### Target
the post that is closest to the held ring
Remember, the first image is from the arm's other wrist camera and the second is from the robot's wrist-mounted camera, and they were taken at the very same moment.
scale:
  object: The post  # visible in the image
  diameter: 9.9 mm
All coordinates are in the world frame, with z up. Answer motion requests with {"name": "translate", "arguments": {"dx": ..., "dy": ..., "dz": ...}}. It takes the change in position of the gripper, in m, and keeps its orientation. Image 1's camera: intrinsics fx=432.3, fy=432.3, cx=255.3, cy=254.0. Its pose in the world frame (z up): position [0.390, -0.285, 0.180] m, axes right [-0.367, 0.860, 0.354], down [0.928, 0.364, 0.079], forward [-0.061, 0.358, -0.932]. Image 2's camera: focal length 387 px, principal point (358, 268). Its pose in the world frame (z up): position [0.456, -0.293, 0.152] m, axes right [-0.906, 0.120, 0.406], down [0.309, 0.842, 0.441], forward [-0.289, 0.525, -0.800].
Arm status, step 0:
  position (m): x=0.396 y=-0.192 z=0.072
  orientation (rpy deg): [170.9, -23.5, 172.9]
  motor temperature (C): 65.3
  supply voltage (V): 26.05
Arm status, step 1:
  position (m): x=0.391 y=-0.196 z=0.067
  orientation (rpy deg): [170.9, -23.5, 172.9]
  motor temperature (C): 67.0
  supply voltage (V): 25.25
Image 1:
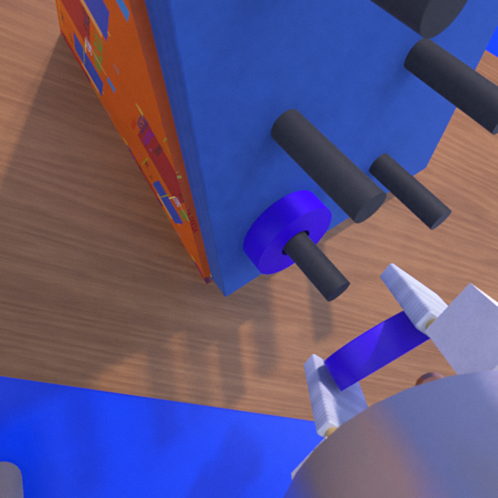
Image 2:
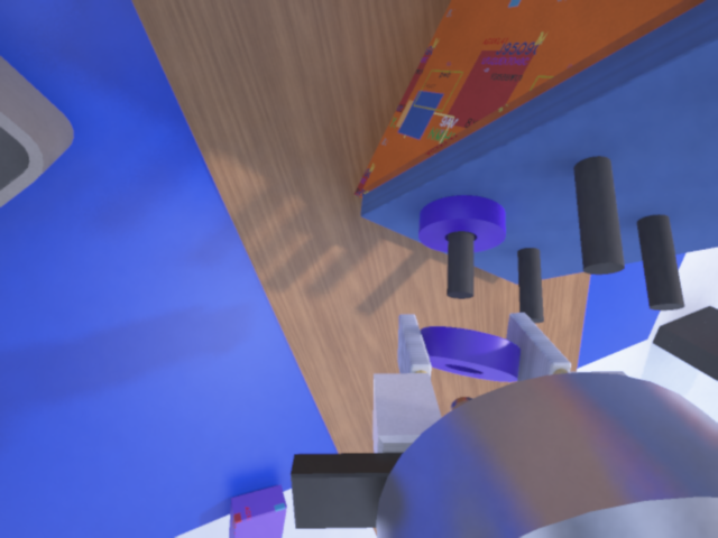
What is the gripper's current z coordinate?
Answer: 0.067 m

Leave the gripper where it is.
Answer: {"name": "translate", "arguments": {"dx": 0.000, "dy": 0.000, "dz": 0.000}}

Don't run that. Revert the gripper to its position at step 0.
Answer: {"name": "translate", "arguments": {"dx": 0.005, "dy": 0.004, "dz": 0.005}}
